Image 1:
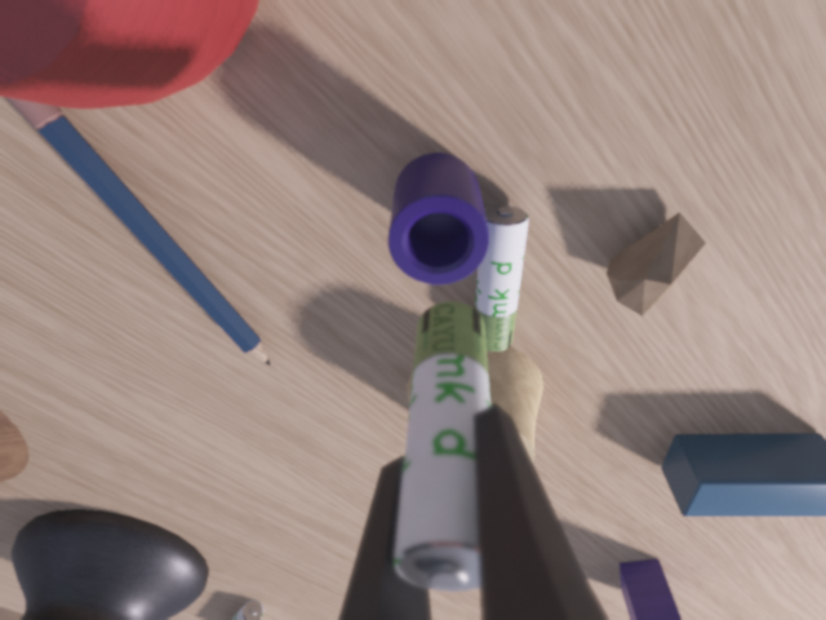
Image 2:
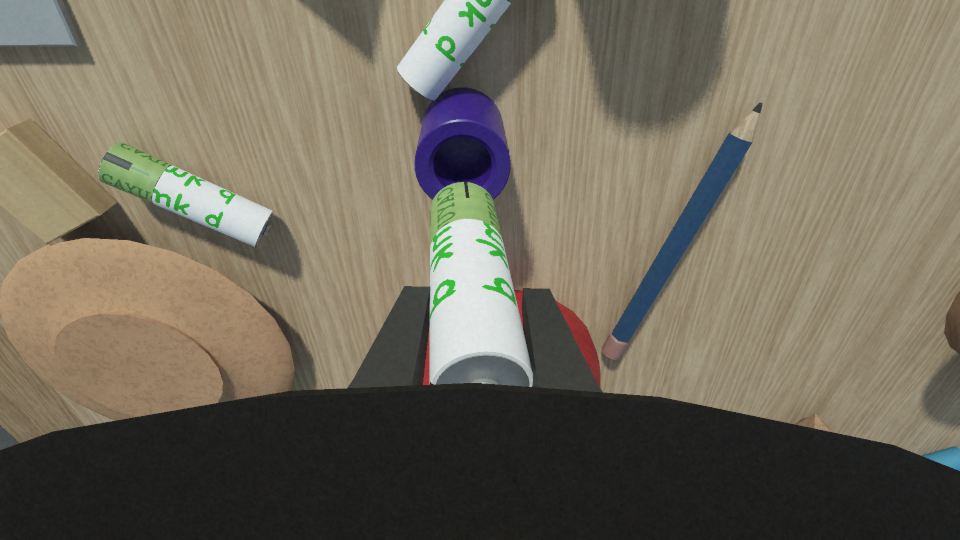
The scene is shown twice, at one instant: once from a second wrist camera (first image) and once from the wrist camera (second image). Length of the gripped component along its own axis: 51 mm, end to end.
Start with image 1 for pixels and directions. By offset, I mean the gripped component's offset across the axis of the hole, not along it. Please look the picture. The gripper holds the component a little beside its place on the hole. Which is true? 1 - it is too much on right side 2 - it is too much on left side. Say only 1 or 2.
1

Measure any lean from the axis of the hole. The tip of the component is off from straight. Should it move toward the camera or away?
away

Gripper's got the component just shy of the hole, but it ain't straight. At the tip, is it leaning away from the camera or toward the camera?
Toward

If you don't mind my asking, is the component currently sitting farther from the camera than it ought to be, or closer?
farther

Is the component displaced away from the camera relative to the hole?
Yes

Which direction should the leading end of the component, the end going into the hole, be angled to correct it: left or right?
left

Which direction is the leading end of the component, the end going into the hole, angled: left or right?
right
